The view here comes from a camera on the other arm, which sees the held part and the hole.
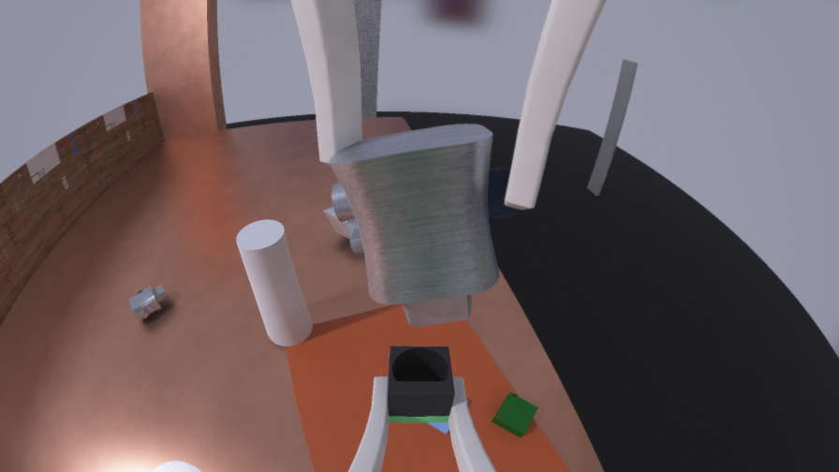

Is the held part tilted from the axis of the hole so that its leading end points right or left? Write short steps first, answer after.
Leading end at (439, 310)
50 mm back along its center line: (414, 164)
If it were straight, that would be at (453, 161)
The difference has a component of 38.4 px left
At about 3.93 px/mm, that's 38.4 / 3.93 = 9.8 mm
Its back end leans asin(9.8 / 50) = 11° that way, so its leading end points right
So: right
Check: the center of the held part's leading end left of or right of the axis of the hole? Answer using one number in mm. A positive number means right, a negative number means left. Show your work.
Leading end at (439, 310), hole at (420, 368)
Gap along the axis ≈ 31.5 mm
Pushed straight in, it lands at (432, 368)
Its miss has a component of 11.9 px right
Scale that way ≈ 2.49 px/mm
Offset = 11.9 / 2.49 = 4.8 mm
So: 4.8
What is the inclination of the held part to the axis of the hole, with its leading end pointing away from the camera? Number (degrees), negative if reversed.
3
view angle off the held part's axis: 46 degrees
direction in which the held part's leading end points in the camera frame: [0.16, 0.85, 0.50]
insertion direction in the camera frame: [-0.04, 0.88, 0.48]
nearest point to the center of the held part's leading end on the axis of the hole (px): (424, 311)
